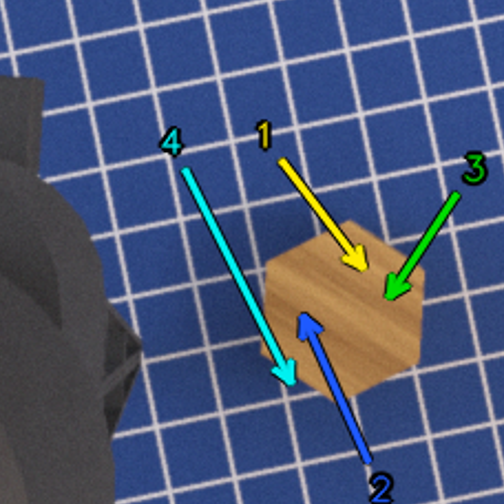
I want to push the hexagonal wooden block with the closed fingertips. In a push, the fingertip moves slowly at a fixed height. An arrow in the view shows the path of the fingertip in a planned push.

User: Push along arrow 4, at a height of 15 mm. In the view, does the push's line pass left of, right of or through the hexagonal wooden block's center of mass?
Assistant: Left of it

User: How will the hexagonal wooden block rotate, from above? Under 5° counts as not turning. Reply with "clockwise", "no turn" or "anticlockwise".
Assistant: anticlockwise
